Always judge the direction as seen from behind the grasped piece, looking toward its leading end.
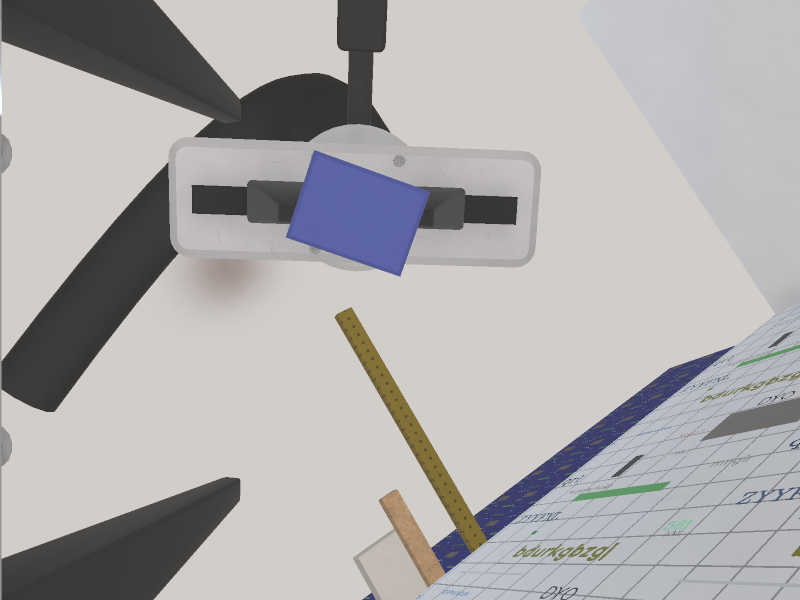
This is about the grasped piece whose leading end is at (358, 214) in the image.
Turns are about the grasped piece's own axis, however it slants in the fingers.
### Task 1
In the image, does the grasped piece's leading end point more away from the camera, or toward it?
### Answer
toward
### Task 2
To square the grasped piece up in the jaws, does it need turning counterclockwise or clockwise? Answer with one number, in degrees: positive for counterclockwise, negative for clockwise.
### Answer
-17
